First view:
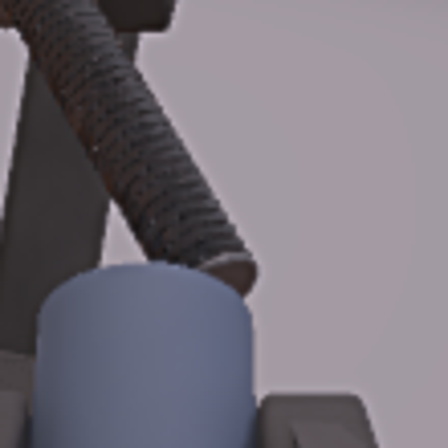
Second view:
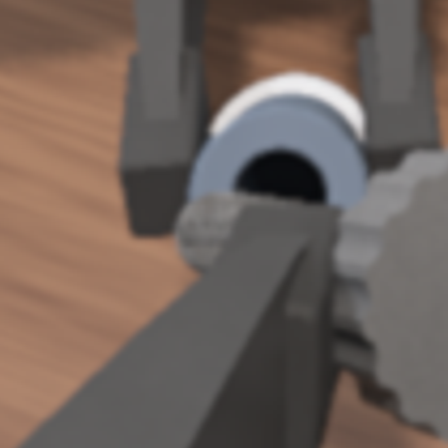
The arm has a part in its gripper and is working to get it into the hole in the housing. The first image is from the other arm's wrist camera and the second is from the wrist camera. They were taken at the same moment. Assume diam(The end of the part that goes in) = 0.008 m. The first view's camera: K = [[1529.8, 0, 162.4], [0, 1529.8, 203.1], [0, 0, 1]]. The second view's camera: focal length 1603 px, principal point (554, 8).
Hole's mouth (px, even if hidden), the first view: (146, 322)
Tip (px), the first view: (218, 290)
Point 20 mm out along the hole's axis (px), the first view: (150, 129)
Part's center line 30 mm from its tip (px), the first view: (75, 49)
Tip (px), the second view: (215, 234)
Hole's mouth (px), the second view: (280, 195)
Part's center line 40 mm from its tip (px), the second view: (422, 280)
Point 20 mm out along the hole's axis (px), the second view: (269, 221)
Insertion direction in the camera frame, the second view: [-0.13, 0.01, 0.99]
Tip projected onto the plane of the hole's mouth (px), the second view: (219, 227)
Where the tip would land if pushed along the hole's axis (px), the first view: (219, 340)

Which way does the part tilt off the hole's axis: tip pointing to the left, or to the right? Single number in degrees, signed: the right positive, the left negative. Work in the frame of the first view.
25

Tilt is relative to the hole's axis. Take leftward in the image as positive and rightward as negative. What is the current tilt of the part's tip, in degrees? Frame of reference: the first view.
-25°

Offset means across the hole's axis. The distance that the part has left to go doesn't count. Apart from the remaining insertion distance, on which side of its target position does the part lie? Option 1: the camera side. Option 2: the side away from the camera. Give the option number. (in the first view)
2

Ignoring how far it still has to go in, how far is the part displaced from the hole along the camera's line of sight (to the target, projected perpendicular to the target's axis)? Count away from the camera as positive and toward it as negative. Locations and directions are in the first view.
+2.5 mm

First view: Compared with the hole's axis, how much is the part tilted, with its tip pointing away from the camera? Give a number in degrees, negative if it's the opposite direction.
0

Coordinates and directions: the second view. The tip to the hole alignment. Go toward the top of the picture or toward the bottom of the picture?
Up

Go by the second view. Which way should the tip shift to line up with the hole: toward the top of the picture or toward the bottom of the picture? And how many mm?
Up, 2.9 mm
